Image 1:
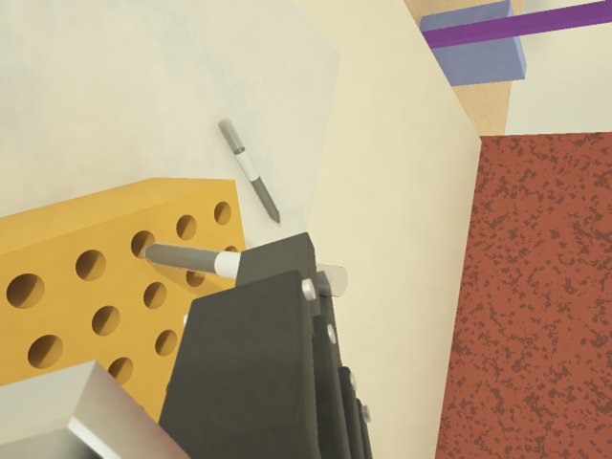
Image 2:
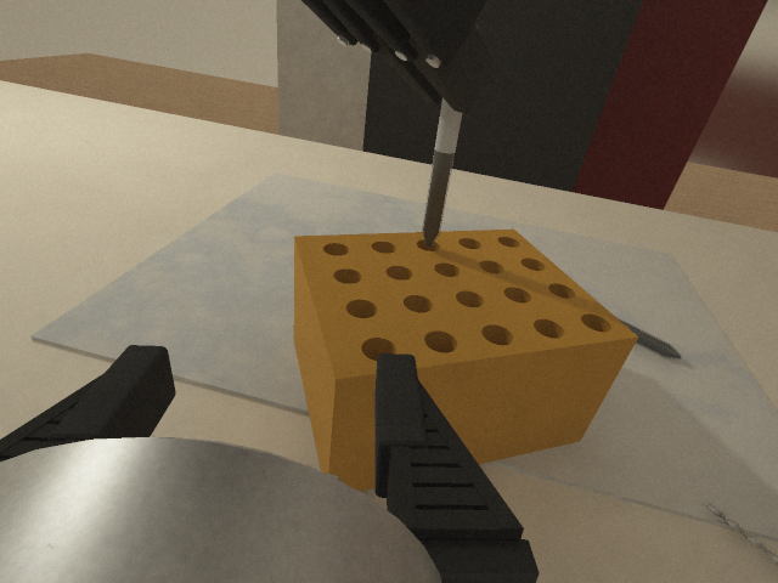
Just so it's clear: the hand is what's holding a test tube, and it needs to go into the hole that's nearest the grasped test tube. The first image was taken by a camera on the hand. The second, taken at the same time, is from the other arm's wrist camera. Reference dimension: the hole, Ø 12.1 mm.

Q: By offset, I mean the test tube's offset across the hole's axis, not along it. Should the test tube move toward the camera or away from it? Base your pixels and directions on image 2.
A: away

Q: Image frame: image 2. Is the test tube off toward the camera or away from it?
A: toward

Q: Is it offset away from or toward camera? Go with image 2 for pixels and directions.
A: Toward
